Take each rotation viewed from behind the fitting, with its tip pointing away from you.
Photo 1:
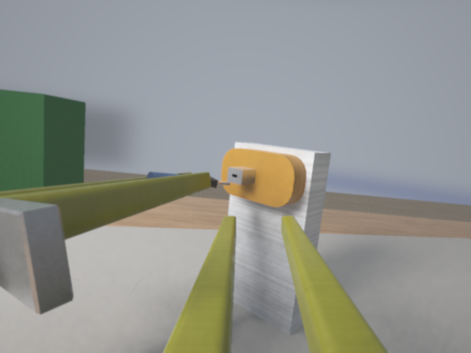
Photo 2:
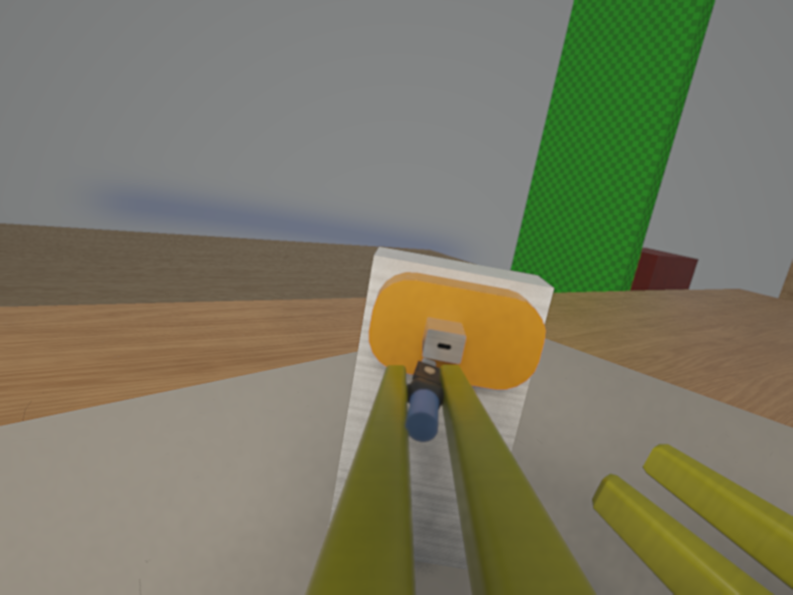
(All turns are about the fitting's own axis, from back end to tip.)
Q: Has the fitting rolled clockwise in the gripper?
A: yes

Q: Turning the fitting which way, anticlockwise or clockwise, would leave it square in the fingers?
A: anticlockwise
